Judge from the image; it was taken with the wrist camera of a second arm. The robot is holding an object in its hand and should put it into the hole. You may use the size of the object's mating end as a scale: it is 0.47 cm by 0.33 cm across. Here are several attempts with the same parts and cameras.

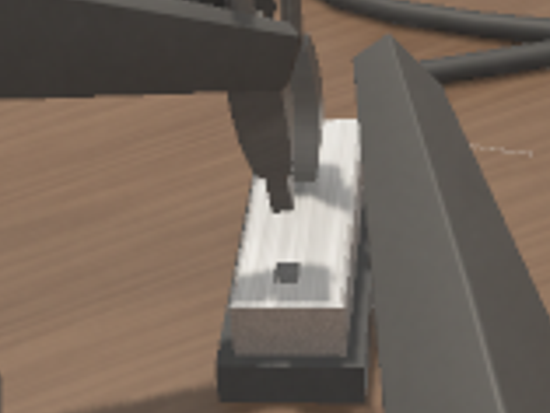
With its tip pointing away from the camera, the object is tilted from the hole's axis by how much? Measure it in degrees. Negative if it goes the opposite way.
2
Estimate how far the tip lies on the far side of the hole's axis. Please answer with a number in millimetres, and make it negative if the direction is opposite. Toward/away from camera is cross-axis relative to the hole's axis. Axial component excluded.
1.4
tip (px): (283, 203)
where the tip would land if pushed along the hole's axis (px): (288, 267)
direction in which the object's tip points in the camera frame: [0.23, 0.76, 0.61]

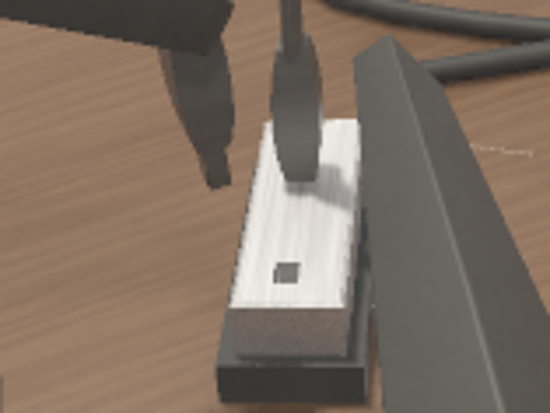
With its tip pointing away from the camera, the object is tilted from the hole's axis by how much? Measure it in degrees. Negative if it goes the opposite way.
0
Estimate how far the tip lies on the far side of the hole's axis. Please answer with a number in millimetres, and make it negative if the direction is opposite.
-5.7
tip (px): (217, 180)
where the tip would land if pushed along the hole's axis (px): (229, 300)
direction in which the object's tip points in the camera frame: [0.19, 0.78, 0.59]

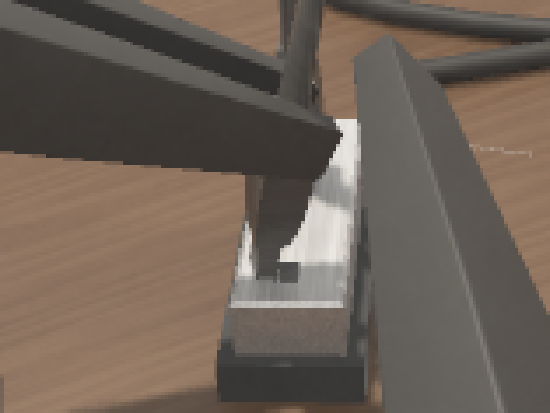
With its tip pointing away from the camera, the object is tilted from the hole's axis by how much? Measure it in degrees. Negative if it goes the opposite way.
7
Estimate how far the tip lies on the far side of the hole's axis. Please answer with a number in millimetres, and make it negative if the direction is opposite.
0.6
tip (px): (262, 268)
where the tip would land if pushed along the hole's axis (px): (262, 272)
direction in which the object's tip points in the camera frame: [-0.08, 0.72, 0.69]

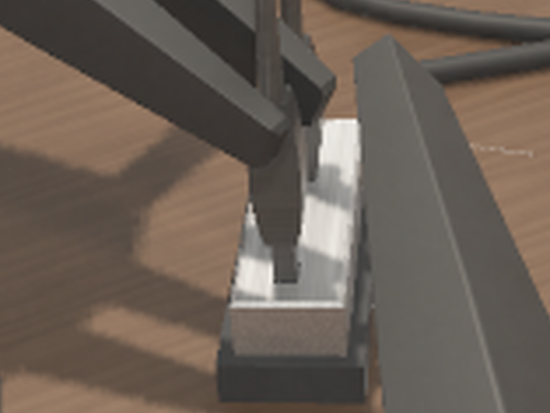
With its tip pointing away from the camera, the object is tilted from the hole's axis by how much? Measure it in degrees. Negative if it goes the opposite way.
0
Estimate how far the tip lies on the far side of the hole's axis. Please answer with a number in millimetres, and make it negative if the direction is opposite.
0.0
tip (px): (286, 272)
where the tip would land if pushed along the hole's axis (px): (286, 273)
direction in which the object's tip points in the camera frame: [0.12, 0.79, 0.60]

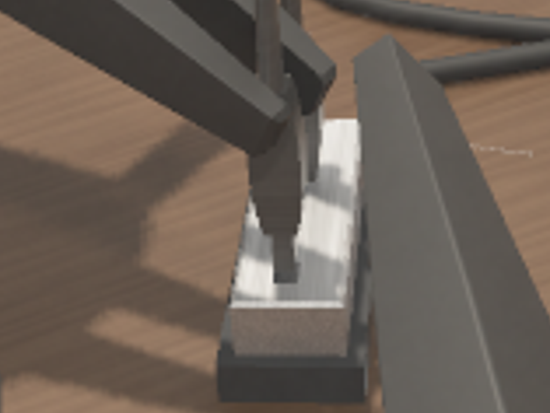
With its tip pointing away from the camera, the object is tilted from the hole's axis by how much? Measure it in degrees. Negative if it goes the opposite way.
0
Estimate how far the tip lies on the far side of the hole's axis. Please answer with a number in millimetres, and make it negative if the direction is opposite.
0.0
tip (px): (285, 262)
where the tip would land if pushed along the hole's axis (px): (286, 273)
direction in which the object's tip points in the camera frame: [0.12, 0.79, 0.60]

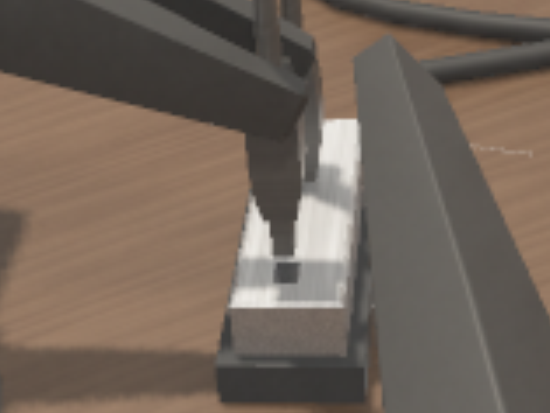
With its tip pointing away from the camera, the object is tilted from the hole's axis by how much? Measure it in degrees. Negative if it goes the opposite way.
0
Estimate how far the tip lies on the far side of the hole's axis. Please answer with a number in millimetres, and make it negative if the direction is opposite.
0.0
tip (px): (284, 248)
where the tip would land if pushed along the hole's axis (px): (286, 273)
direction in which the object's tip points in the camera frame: [0.12, 0.79, 0.60]

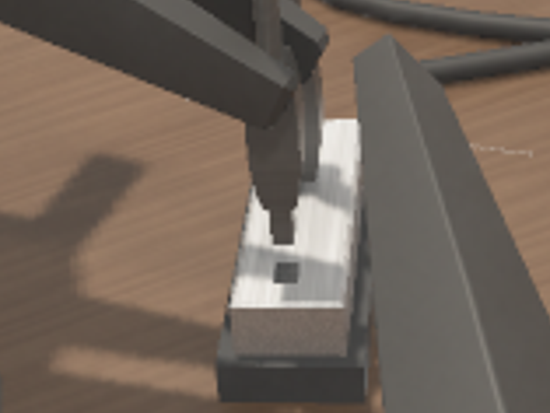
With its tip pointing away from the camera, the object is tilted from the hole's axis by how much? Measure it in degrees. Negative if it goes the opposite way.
0
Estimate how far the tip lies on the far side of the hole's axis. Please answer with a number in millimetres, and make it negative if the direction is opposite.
-0.3
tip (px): (283, 237)
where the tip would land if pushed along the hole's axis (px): (286, 274)
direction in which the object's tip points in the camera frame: [0.11, 0.79, 0.60]
